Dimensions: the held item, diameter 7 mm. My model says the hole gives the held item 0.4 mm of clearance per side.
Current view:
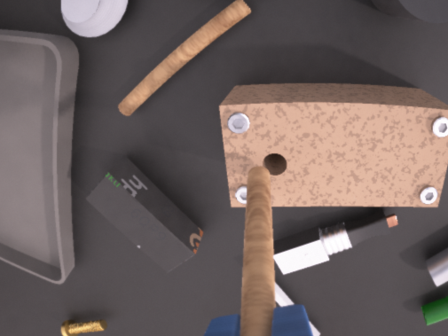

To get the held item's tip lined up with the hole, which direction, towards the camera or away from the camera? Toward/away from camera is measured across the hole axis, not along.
Towards
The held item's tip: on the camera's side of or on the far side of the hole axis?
Far side
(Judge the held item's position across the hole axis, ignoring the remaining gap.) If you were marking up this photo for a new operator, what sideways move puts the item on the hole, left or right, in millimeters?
Right, 4.6 mm
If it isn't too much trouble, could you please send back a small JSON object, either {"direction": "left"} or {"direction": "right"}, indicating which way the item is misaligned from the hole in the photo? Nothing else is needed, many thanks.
{"direction": "left"}
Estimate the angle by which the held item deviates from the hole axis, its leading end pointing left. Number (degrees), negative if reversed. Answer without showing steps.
5
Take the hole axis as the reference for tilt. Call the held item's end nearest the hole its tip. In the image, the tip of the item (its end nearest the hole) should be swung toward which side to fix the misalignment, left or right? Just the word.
right
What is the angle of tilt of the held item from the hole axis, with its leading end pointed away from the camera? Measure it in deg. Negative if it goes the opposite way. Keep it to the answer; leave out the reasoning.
-6
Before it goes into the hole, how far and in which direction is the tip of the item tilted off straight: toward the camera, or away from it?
6° toward the camera
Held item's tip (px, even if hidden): (258, 174)
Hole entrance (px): (274, 164)
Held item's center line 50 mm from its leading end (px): (258, 312)
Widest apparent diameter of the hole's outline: 25 px
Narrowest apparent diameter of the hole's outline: 22 px
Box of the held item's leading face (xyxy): [249, 166, 268, 182]
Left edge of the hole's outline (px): (262, 162)
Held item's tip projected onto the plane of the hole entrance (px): (259, 169)
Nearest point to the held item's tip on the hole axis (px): (274, 169)
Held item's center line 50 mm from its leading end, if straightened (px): (238, 293)
